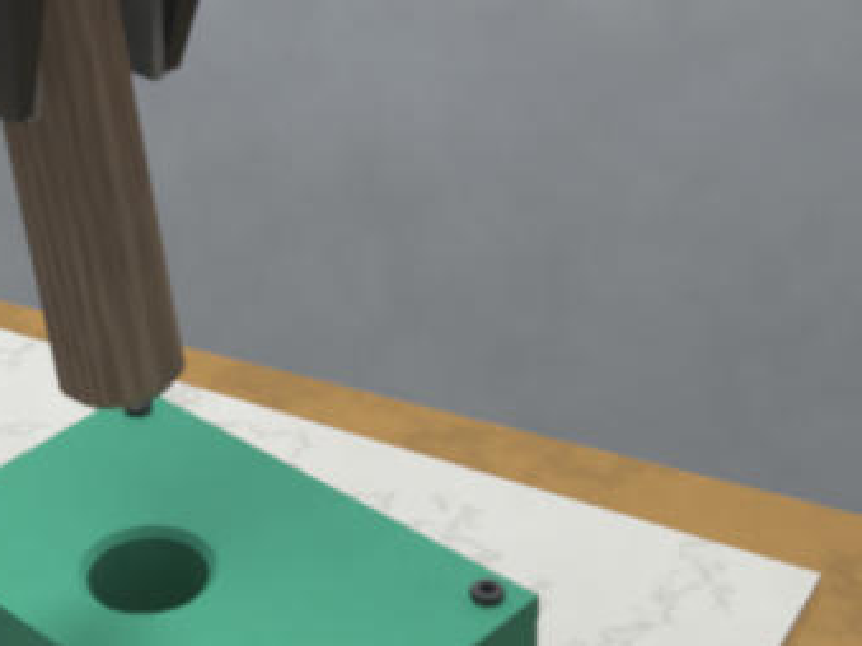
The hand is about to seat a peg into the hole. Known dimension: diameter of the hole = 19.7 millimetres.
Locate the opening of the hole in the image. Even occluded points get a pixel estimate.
(147, 568)

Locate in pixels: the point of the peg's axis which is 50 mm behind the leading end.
(61, 73)

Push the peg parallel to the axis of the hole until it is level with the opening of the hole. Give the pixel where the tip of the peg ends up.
(141, 564)

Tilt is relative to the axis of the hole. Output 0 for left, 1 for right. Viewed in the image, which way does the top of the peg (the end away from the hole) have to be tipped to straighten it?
1

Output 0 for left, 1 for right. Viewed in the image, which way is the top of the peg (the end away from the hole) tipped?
0

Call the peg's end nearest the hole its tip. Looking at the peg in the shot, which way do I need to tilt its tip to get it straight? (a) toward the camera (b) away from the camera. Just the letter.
b

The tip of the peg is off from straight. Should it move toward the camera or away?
away

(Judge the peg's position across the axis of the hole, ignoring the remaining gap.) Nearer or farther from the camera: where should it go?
nearer

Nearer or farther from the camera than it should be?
farther
